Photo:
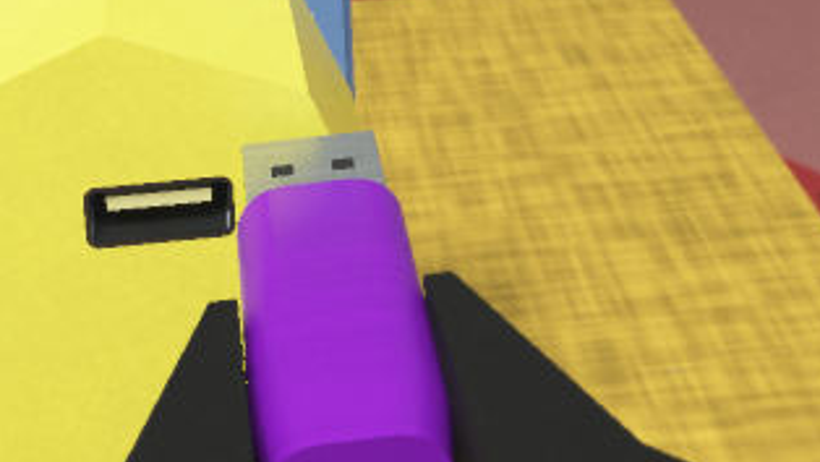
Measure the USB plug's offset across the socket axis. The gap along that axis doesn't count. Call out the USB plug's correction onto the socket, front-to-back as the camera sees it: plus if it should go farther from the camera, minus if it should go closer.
+5 mm
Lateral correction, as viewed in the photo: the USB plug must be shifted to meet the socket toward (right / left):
Left
